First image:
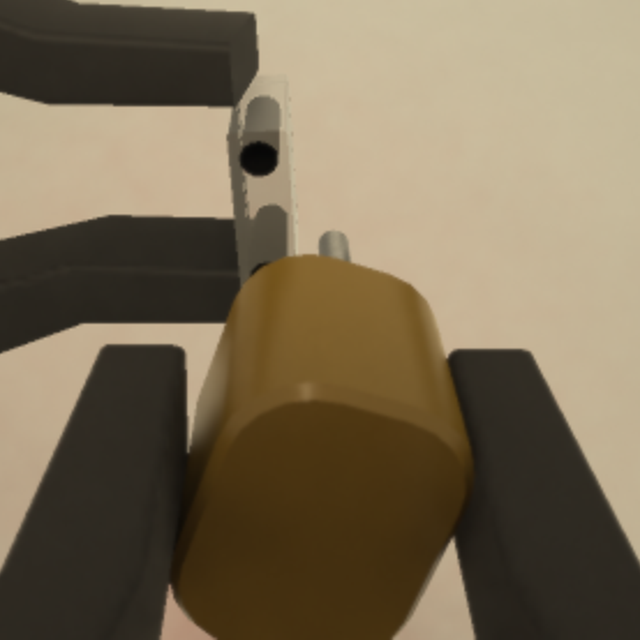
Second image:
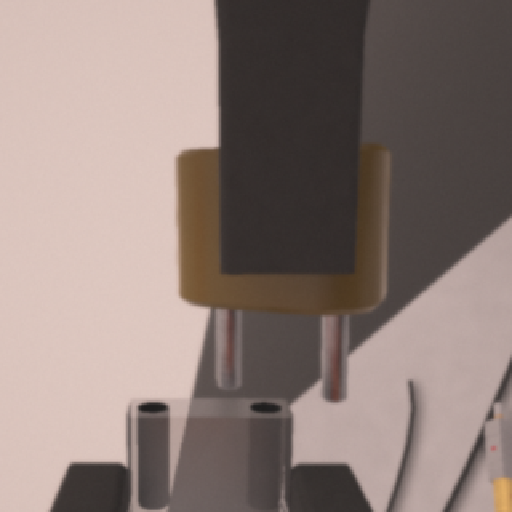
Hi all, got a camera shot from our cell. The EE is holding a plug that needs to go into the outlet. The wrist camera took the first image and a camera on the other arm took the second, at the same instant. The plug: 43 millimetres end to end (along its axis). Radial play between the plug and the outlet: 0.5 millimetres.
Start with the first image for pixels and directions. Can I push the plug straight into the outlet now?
Not yet. Turn the plug 22° anticlockwise, as seen from its tail end. Move the plug 0.007 m to the left and 0.012 m toward the viewer. Then slide it straight in.
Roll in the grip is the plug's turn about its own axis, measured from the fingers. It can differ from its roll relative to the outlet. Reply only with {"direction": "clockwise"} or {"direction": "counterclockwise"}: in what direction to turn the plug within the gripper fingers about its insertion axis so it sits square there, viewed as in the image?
{"direction": "counterclockwise"}
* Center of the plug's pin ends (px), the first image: (311, 297)
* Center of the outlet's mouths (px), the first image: (263, 220)
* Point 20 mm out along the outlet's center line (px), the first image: (257, 303)
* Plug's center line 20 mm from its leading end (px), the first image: (314, 388)
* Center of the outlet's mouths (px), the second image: (209, 407)
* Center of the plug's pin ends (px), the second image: (279, 393)
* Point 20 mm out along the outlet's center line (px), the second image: (210, 290)
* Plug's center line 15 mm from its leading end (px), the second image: (280, 310)
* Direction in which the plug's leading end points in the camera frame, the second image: [0.02, 0.99, 0.16]
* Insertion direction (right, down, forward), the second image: [0.00, 0.99, 0.16]
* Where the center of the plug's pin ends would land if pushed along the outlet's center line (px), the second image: (279, 395)
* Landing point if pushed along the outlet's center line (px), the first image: (311, 295)
